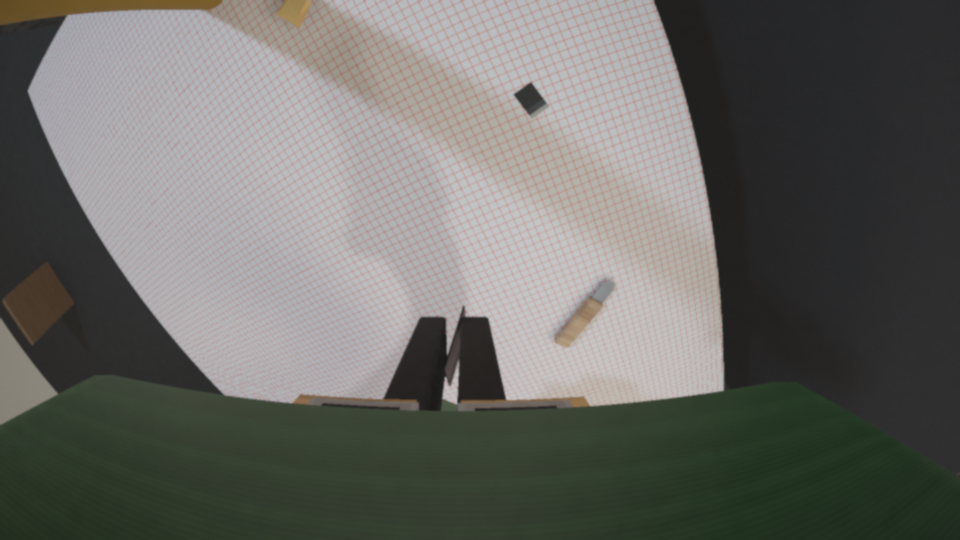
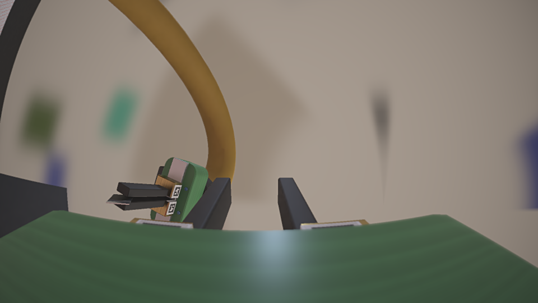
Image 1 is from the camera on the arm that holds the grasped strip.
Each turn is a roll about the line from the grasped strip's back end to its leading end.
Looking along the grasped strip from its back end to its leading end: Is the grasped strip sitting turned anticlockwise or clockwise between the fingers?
Clockwise
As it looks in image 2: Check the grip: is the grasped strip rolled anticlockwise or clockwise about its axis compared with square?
Anticlockwise
